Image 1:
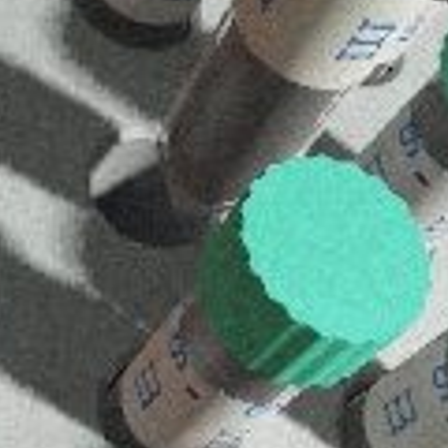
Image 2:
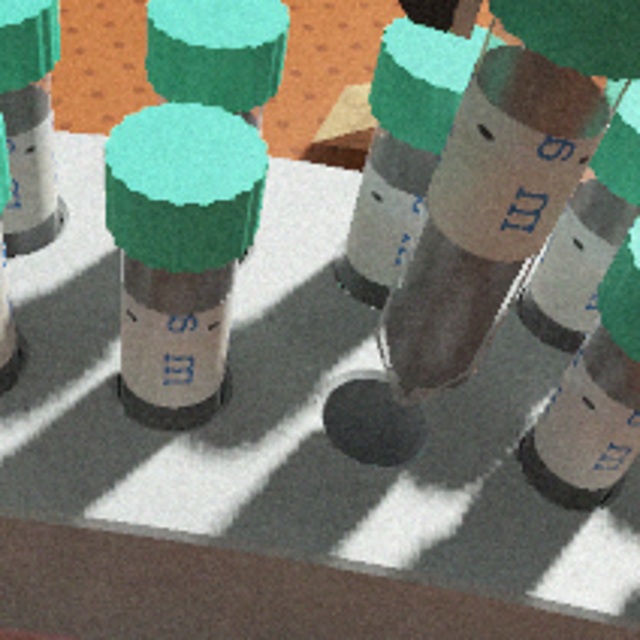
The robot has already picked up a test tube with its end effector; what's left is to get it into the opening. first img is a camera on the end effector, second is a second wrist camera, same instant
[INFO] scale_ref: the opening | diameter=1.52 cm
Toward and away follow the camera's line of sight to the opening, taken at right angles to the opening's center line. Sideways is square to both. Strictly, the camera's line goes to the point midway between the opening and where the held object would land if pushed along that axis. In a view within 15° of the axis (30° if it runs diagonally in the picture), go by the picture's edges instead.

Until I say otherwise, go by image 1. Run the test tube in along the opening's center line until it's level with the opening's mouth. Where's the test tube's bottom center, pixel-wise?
(178, 214)
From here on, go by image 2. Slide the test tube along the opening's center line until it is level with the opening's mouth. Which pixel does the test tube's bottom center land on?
(400, 407)
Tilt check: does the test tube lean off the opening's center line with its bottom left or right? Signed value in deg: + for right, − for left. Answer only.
-2
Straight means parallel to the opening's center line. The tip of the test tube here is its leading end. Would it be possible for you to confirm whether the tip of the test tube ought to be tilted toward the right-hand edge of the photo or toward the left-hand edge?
It ought to be tilted toward the right-hand edge.
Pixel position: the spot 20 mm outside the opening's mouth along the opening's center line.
(408, 328)
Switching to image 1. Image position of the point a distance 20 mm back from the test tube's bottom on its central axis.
(242, 120)
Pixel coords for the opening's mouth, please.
(155, 188)
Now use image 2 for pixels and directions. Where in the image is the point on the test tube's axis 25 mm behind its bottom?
(454, 286)
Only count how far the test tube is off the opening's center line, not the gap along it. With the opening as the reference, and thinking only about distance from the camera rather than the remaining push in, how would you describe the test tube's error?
Further from the camera than the target
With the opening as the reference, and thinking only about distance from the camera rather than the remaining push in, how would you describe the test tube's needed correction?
Closer to the camera
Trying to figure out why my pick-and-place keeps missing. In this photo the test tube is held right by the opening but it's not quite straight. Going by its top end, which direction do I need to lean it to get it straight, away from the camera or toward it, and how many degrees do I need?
Away from the camera, 2°
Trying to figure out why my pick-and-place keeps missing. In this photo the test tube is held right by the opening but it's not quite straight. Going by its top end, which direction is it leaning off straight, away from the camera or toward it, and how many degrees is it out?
Toward the camera, 2°
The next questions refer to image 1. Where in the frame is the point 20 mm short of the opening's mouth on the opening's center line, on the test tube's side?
(213, 101)
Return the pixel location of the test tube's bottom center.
(185, 203)
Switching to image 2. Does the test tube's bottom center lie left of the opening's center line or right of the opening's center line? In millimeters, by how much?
3 mm right
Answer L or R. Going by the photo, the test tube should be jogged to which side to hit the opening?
L
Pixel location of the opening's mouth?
(376, 417)
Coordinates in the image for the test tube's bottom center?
(404, 396)
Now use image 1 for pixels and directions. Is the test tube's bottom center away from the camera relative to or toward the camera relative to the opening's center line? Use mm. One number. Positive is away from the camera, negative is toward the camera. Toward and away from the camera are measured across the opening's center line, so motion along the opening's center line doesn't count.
-1
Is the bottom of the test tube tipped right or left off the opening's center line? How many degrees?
1° right
